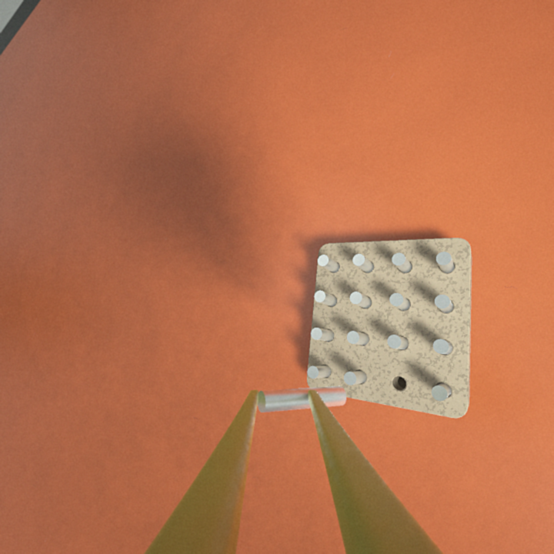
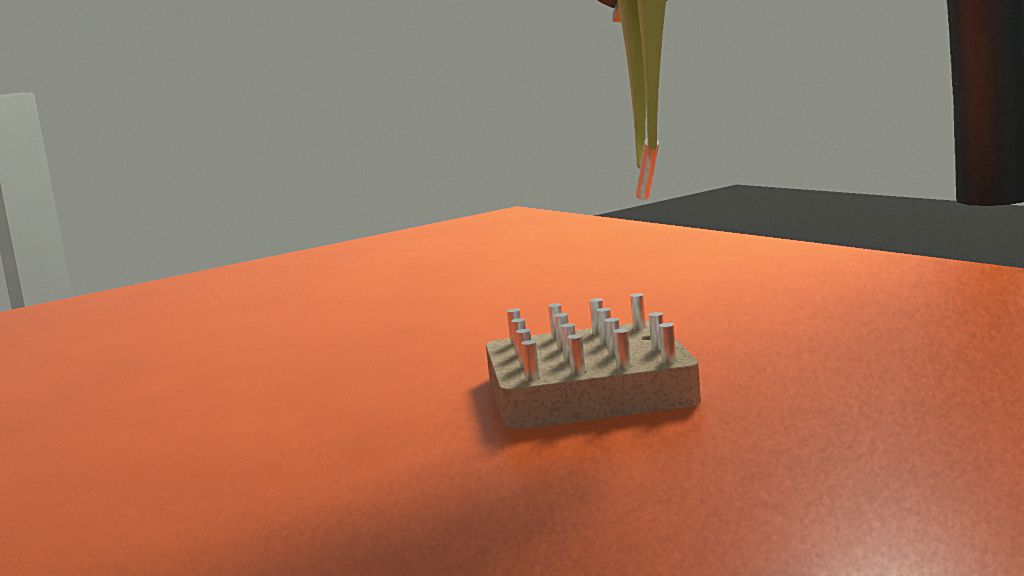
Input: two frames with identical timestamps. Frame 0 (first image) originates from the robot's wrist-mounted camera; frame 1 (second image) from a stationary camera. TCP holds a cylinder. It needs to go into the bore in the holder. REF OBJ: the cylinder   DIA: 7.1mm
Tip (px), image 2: (642, 195)
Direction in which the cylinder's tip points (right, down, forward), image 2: [-0.05, 0.71, 0.70]
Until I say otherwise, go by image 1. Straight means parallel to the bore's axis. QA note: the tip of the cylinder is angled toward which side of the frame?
Right
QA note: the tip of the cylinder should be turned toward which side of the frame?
Left
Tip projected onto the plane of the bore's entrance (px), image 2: (653, 340)
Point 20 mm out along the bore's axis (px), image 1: (390, 385)
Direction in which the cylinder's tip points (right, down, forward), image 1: [0.89, 0.09, 0.44]
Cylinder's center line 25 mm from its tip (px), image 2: (649, 155)
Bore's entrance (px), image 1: (399, 383)
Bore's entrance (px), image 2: (648, 337)
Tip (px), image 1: (340, 395)
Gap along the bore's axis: 75.7 mm
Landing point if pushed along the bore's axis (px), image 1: (387, 383)
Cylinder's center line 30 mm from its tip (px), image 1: (269, 400)
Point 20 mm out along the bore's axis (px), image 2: (645, 300)
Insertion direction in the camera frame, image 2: [0.10, 0.97, 0.22]
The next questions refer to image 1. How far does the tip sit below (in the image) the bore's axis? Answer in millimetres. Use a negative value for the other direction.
0.4
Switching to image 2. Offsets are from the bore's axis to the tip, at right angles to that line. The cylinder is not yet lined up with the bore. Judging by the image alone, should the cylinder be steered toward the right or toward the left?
Toward the left
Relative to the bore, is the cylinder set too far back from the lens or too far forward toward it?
Too far forward toward the lens, 6.1 mm.
